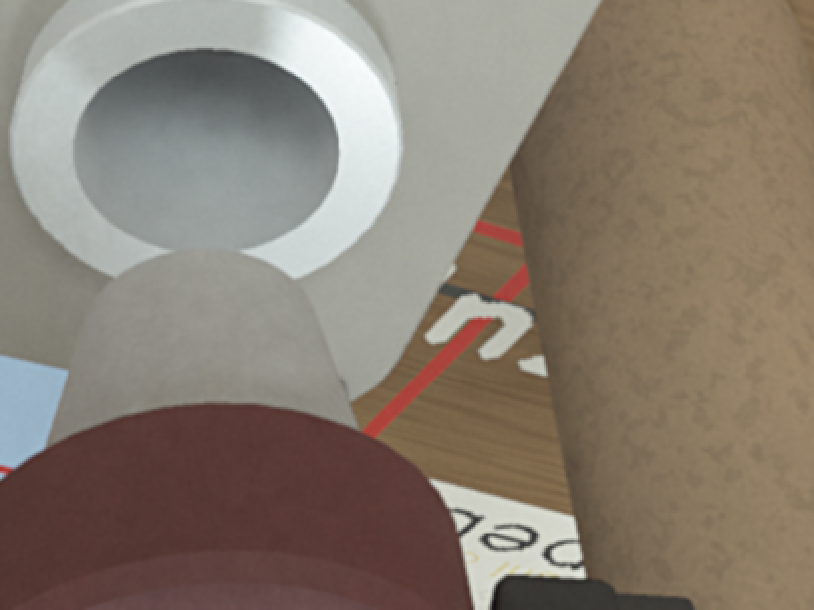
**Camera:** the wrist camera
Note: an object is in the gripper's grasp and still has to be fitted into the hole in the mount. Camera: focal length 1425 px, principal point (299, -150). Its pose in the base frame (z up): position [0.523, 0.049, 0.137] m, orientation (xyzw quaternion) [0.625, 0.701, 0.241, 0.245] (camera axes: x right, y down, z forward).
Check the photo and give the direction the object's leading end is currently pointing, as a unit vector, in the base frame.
[0.24, -0.10, -0.97]

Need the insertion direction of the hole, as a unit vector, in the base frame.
[0.21, -0.05, -0.98]

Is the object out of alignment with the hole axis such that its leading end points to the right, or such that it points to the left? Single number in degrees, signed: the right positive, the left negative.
-3

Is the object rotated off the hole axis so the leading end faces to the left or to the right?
left

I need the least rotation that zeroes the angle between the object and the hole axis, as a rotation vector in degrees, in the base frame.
[3, 2, 0]

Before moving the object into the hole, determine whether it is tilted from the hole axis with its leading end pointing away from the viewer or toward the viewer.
away
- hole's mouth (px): (207, 155)
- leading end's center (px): (200, 338)
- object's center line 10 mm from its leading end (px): (203, 455)
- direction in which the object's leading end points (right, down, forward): [-0.08, -0.45, 0.89]
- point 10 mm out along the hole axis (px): (204, 241)
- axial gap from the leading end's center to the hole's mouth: 0.0197 m
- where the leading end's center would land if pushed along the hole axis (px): (206, 155)
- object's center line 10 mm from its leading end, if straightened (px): (196, 458)
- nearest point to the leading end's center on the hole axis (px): (200, 338)
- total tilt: 3 degrees
